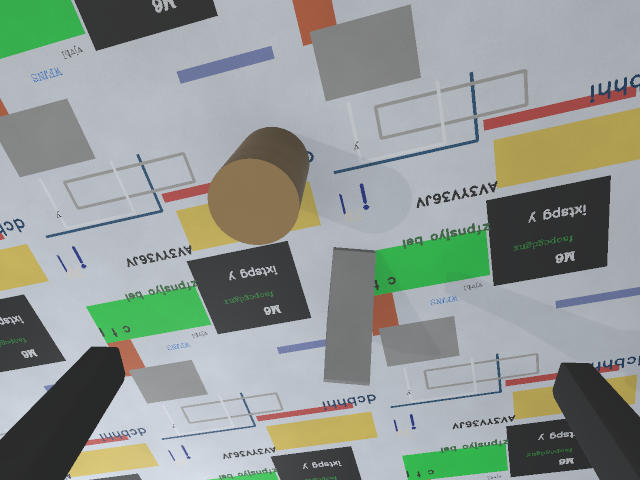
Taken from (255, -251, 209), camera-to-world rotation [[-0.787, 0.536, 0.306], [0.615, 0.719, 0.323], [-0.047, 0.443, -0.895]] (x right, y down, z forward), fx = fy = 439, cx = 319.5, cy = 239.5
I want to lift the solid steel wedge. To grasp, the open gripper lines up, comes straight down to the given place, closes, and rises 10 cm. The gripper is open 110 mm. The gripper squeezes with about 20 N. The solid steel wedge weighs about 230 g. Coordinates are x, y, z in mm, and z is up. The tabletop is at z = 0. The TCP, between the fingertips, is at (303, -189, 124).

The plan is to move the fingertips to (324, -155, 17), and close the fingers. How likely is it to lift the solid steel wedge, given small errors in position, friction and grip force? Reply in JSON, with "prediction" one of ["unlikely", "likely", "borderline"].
{"prediction": "borderline"}

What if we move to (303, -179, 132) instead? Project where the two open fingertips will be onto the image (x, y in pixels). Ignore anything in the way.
(138, 411) and (590, 429)

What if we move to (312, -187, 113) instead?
(125, 354) and (512, 368)

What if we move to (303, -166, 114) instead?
(195, 387) and (576, 401)

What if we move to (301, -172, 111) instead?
(189, 363) and (570, 377)
